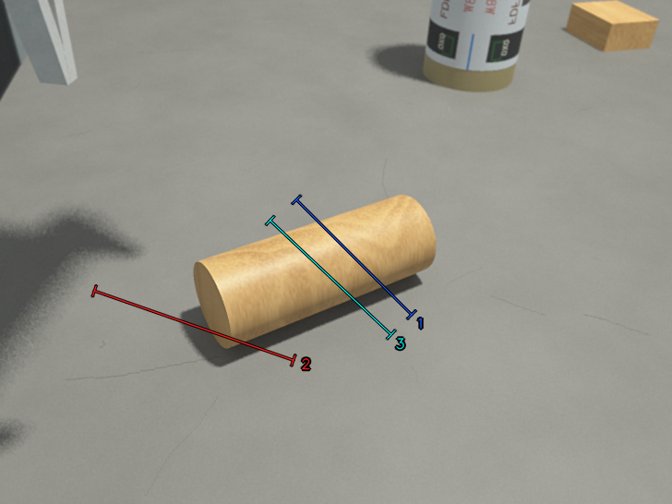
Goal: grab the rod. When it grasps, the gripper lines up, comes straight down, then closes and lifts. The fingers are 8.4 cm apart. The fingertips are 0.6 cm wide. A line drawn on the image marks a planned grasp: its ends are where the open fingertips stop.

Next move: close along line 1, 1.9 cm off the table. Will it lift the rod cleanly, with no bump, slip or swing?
Yes
